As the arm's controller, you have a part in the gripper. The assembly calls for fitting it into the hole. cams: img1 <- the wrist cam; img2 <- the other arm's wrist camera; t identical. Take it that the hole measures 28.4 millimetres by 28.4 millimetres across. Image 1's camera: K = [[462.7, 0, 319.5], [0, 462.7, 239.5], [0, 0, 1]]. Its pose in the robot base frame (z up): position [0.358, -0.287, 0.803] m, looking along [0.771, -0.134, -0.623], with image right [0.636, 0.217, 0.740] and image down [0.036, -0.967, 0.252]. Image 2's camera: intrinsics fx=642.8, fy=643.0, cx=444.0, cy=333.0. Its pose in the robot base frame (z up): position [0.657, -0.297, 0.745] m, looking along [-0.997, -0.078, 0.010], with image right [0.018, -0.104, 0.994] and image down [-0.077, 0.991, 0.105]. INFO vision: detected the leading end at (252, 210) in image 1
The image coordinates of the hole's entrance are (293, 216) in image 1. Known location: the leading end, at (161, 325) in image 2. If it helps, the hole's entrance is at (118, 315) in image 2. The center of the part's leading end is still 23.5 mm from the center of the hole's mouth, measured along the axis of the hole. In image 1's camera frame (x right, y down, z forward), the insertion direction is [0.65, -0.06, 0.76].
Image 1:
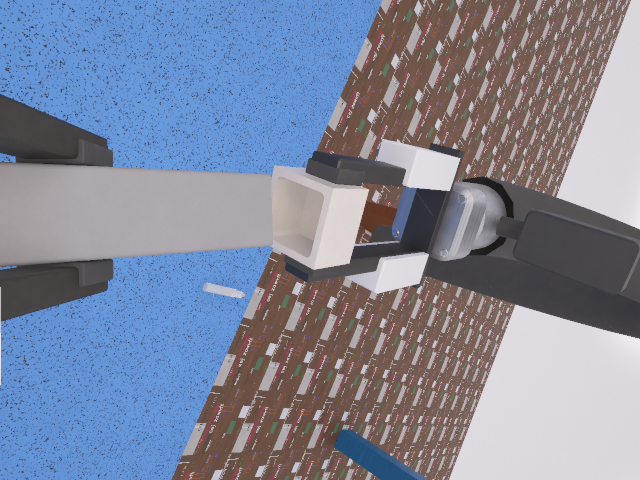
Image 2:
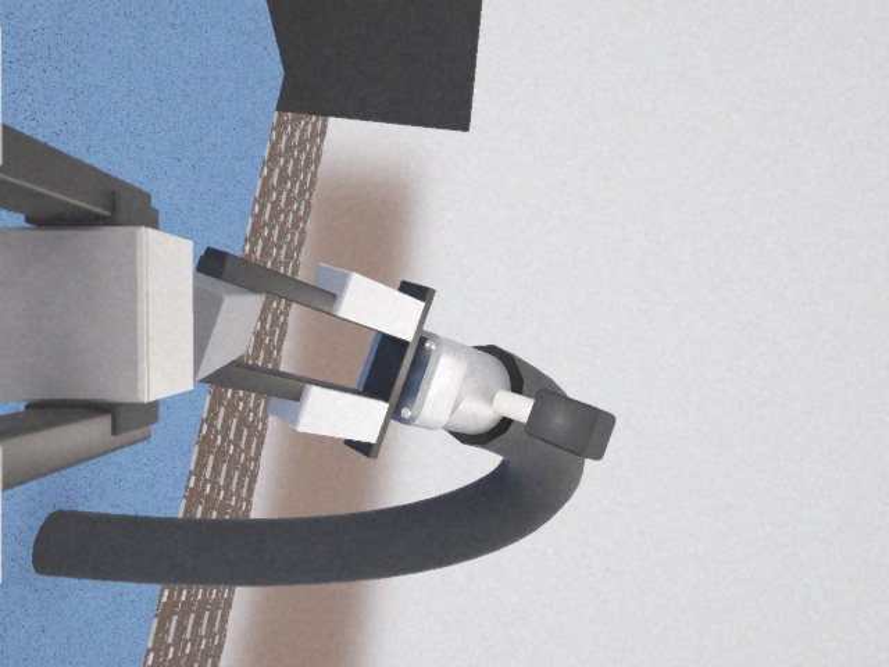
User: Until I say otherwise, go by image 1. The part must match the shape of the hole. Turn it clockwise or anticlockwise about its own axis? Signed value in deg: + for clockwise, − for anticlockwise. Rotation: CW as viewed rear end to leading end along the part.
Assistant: 20
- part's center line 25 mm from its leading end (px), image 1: (192, 211)
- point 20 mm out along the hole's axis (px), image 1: (258, 217)
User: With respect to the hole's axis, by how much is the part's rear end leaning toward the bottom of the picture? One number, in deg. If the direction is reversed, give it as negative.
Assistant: 0
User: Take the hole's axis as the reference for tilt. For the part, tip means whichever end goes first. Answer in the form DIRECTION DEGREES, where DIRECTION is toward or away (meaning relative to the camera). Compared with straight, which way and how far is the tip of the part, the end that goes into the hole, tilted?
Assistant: toward 8
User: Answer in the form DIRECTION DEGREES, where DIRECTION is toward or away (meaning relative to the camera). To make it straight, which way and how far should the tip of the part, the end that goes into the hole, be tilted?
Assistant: away 8
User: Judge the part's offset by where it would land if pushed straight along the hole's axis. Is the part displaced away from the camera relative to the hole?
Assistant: No
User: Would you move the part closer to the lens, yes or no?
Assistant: No
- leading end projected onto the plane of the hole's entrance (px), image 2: (118, 326)
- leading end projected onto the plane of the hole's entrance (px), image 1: (294, 210)
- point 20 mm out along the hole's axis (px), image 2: (156, 315)
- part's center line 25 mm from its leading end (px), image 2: (185, 321)
